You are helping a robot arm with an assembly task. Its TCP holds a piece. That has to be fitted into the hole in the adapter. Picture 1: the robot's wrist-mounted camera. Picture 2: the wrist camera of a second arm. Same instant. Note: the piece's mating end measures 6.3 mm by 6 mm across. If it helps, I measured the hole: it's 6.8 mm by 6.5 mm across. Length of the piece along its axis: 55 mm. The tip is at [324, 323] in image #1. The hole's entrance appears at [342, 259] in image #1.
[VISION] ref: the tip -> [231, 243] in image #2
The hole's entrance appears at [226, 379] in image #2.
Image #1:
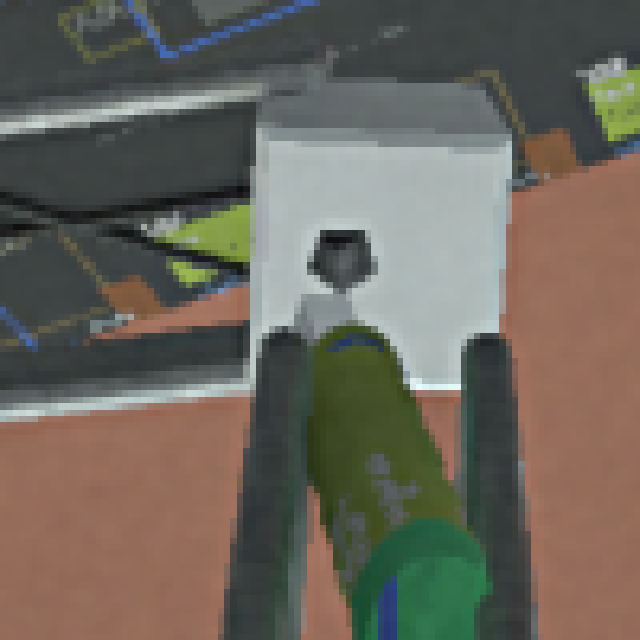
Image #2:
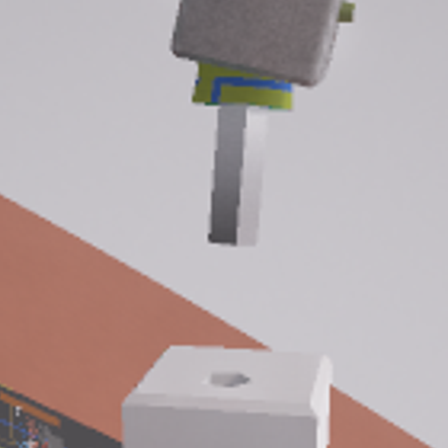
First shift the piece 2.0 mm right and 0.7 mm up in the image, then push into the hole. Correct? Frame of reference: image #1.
No. Tilt the piece's tail end 6° left and 3° up in the image, pivoting on its tip. Turn it 2° clockwise, as seen from its tail end. Then make that move, and push it straight in.
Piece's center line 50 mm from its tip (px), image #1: [419, 602]
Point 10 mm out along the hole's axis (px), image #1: [344, 287]
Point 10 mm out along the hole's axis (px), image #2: [227, 308]
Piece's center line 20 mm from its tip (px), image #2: [243, 88]
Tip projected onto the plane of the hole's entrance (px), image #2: [230, 384]
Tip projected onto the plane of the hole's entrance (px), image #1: [321, 267]

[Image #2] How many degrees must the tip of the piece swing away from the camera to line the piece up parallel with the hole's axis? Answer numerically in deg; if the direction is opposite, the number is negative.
5
